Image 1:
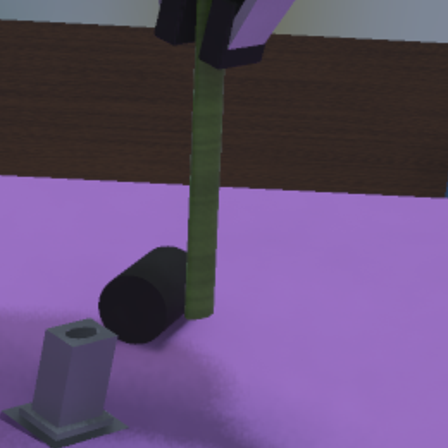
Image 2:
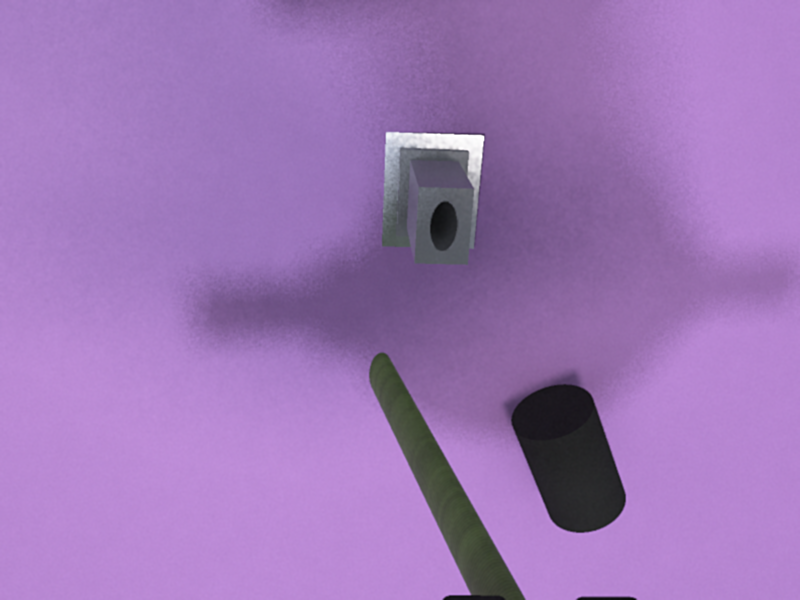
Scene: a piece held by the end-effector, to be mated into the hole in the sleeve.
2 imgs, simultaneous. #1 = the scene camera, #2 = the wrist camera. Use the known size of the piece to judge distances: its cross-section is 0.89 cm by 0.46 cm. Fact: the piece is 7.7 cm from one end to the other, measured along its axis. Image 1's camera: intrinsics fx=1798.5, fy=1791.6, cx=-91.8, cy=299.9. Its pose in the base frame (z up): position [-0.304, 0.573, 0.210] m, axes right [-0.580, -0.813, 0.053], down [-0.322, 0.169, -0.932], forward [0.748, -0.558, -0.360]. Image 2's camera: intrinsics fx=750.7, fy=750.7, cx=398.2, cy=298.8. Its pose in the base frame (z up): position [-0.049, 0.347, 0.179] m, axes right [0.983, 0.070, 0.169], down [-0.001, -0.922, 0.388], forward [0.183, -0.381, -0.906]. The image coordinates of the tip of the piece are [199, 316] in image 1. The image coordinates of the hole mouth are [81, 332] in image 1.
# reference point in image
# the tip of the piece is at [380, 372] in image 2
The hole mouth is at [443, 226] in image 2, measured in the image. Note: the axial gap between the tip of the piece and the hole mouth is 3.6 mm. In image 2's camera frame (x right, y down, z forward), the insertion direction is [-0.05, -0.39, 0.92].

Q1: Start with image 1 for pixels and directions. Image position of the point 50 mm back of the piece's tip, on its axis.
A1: [207, 107]

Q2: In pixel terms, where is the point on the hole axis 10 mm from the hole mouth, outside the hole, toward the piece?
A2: [89, 294]

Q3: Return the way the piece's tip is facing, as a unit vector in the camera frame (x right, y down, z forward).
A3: [0.01, 0.96, 0.28]

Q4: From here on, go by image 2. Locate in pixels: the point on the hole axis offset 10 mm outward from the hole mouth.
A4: [450, 245]

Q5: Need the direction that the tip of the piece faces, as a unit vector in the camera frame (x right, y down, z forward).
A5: [-0.27, -0.39, 0.88]

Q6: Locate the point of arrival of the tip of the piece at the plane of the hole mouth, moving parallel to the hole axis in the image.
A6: [379, 363]

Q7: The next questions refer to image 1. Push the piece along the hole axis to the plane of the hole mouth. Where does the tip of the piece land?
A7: [196, 329]

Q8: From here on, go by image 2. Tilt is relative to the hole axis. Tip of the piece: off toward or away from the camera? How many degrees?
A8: Toward, 3°

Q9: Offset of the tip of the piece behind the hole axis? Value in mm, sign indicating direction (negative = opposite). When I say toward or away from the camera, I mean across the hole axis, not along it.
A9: 24.6

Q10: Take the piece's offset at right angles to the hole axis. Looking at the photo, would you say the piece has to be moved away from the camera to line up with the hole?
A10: No

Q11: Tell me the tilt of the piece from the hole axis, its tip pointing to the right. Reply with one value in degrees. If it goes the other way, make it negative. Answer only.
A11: -12

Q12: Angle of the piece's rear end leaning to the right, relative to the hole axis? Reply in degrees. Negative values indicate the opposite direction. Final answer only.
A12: 12

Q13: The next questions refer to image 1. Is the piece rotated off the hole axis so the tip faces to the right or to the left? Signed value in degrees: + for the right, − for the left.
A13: 9

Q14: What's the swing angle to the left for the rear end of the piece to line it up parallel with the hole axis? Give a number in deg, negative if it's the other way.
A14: -9
